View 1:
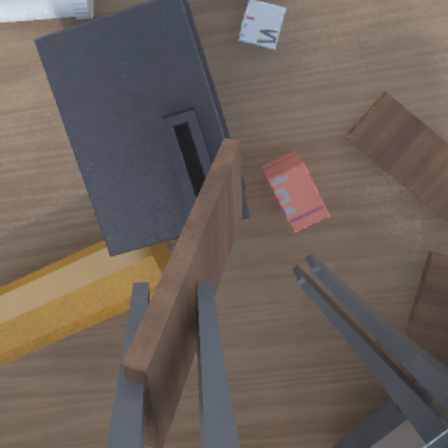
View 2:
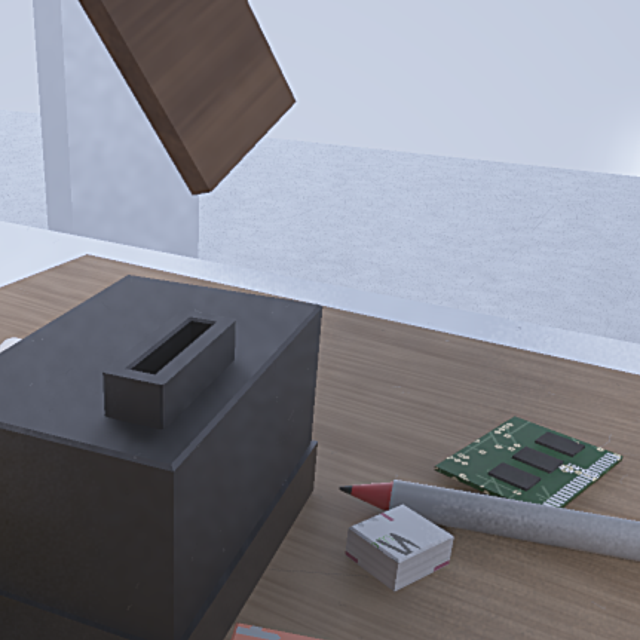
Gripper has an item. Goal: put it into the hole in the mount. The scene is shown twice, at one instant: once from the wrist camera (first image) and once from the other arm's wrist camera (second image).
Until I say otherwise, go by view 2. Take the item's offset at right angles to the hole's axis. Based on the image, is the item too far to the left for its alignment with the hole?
No
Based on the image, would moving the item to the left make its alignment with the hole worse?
No
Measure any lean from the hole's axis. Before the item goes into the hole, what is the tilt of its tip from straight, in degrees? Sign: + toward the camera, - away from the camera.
-9°
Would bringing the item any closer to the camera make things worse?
Yes
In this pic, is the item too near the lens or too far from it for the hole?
Too near
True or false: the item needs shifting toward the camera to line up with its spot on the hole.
False
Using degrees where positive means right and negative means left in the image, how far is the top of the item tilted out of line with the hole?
-30°
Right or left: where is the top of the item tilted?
left
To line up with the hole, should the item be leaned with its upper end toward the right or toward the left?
Its upper end should be leaned toward the right.
